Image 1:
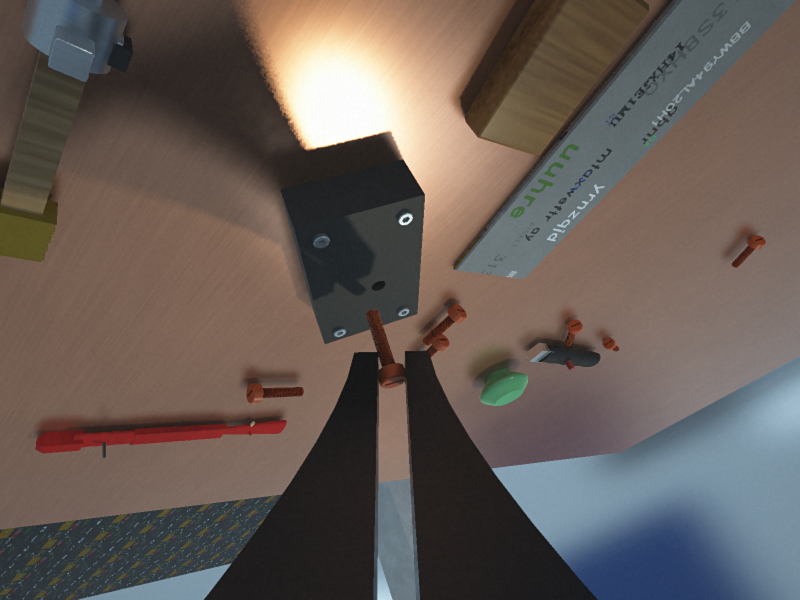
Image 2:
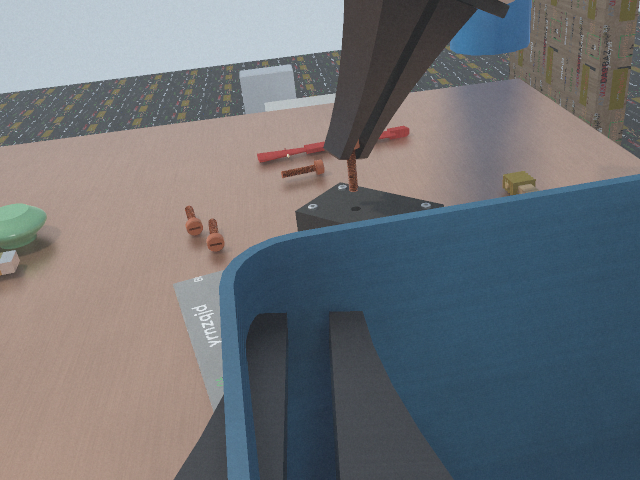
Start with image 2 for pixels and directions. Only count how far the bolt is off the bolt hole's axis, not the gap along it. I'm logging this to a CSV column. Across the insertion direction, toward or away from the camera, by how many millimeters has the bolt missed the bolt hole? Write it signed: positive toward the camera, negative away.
-5.6

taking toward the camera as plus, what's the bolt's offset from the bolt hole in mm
-5.6 mm

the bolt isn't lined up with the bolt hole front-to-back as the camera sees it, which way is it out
back, away from the camera

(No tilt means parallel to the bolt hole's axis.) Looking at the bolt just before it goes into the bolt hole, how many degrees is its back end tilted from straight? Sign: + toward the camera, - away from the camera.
-5.0°

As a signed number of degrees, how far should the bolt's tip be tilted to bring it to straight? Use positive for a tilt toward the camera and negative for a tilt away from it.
-5.0°
